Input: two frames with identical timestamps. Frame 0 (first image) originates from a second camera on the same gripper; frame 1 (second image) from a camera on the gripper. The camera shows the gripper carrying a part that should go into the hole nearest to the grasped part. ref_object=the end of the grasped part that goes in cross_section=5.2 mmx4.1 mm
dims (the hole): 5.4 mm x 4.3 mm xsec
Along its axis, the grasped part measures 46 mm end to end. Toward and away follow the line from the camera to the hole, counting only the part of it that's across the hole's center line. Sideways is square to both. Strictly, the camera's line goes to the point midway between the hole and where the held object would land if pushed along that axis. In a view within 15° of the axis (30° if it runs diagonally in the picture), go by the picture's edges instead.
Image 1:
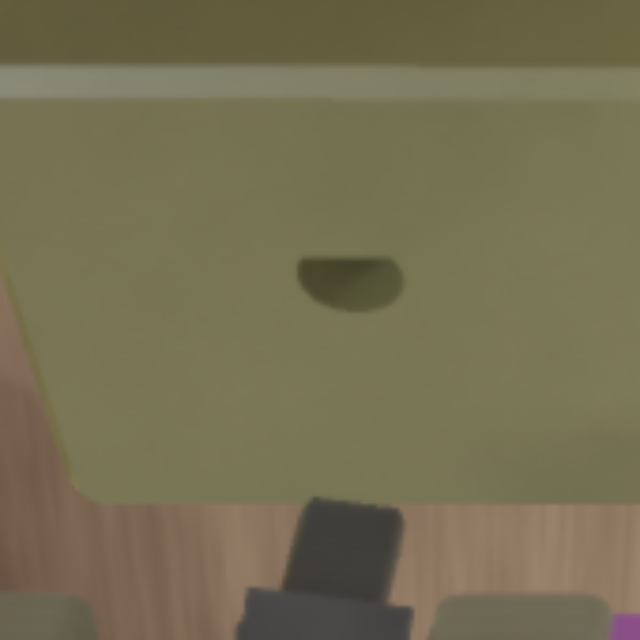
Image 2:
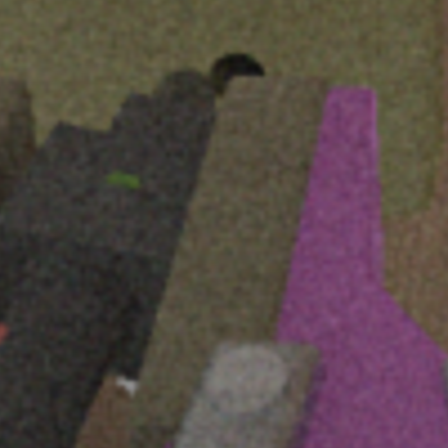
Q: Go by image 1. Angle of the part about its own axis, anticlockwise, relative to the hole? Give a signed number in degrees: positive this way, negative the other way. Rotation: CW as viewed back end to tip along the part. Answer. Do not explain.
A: -13
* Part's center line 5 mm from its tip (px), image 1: [331, 610]
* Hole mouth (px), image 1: [350, 277]
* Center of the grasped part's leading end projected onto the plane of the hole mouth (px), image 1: [398, 332]
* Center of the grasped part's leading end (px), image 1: [353, 519]
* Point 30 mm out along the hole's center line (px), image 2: [150, 272]

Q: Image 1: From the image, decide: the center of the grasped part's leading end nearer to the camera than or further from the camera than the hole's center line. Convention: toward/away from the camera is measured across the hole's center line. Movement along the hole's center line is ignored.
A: Further
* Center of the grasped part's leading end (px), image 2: [186, 95]
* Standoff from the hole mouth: 11.3 mm

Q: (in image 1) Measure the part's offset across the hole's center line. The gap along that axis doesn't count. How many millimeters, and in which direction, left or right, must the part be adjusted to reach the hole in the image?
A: 3.0 mm, left
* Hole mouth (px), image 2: [237, 80]
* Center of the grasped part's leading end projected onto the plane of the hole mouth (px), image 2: [216, 36]
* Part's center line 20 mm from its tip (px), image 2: [118, 228]

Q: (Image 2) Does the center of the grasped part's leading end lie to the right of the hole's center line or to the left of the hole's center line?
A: Left

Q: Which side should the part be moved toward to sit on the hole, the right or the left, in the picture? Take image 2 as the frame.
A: right
